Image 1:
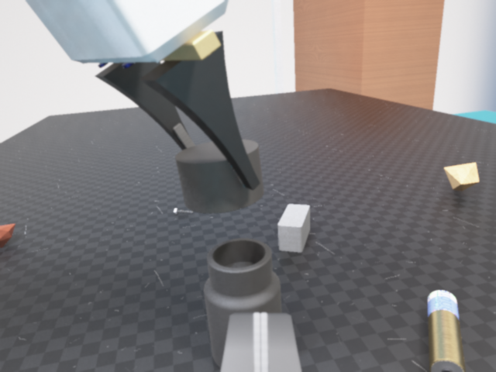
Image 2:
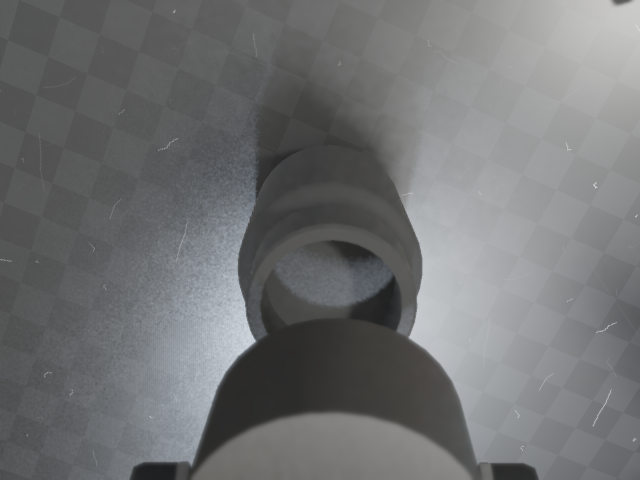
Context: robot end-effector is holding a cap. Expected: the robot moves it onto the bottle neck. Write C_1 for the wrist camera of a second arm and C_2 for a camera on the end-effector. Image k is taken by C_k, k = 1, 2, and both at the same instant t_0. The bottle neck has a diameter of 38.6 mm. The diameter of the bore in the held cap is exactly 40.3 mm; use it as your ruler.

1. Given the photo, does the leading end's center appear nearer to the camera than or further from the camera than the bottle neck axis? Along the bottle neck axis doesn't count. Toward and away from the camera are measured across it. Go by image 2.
further
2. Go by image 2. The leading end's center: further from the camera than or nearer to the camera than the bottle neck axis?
further
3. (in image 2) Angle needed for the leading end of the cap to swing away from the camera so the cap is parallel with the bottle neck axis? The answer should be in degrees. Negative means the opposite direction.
3
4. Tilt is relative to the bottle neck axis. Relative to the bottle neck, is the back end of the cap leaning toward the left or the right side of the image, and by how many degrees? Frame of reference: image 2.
Toward the left side, 2 degrees
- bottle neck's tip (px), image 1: (239, 253)
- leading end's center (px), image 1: (224, 196)
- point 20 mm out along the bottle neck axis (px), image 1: (236, 223)
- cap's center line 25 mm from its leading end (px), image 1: (217, 152)
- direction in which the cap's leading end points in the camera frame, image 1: [0.12, 0.92, 0.36]
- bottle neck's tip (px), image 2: (331, 307)
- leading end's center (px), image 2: (336, 430)
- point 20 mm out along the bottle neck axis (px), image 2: (332, 349)
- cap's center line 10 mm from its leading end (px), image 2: (335, 468)
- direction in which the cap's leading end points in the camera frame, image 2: [0.04, -0.35, 0.93]
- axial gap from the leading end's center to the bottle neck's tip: 38 mm
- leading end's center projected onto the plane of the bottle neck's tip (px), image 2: (333, 333)
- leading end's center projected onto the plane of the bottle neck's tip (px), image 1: (230, 257)
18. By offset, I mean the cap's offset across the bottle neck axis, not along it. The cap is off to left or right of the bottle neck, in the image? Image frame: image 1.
Left
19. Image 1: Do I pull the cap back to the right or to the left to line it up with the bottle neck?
right
